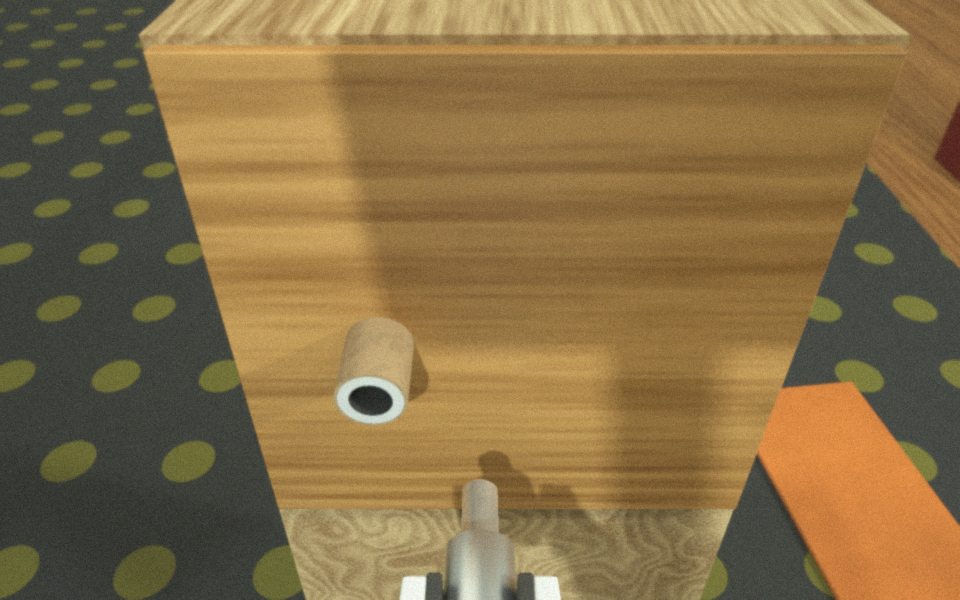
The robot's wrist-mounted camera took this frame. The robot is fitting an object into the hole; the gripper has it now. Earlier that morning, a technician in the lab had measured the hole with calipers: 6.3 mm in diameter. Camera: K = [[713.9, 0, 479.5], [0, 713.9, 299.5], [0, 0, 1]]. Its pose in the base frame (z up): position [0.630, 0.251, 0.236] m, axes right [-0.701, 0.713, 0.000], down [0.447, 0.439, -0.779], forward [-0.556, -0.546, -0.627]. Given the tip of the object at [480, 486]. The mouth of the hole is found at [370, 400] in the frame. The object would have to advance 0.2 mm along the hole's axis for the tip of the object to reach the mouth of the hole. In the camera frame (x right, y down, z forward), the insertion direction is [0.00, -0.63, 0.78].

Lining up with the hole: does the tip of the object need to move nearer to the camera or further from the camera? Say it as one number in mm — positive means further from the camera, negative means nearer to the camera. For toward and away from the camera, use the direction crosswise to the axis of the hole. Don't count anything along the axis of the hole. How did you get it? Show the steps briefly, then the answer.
Leading end at [480, 486], hole at [370, 400]
Gap along the axis ≈ 0.2 mm
Pushed straight in, it lands at [480, 485]
Its miss has a component of 78.1 px further from the camera
Scale that way ≈ 4.38 px/mm
Offset = 78.1 / 4.38 = 17.8 mm
Answer: -17.8
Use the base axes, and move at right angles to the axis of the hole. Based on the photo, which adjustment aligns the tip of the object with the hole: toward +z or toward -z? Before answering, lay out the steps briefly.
Move to the right ≈ -17.0 mm, along [-0.70, 0.71, -0.09]
Move further from the camera ≈ -17.8 mm, along [0.06, -0.07, -1.00]
z: -17.0 × -0.09 + -17.8 × -1.0 = 19.3 mm
Answer: +z
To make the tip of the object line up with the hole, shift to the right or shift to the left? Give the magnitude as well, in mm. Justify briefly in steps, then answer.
Leading end at [480, 486], hole at [370, 400]
Gap along the axis ≈ 0.2 mm
Pushed straight in, it lands at [480, 485]
Its miss has a component of 114.8 px to the right
Scale that way ≈ 6.75 px/mm
Offset = 114.8 / 6.75 = 17.0 mm
Answer: 17.0 mm left
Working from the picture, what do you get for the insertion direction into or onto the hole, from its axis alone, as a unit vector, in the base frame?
[-0.71, -0.70, 0.00]
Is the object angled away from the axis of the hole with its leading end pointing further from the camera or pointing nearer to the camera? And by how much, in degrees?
0°
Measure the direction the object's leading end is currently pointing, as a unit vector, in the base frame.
[-0.71, -0.70, 0.00]
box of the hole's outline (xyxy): [348, 385, 393, 415]
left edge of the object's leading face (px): [467, 485]
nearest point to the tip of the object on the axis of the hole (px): [370, 401]
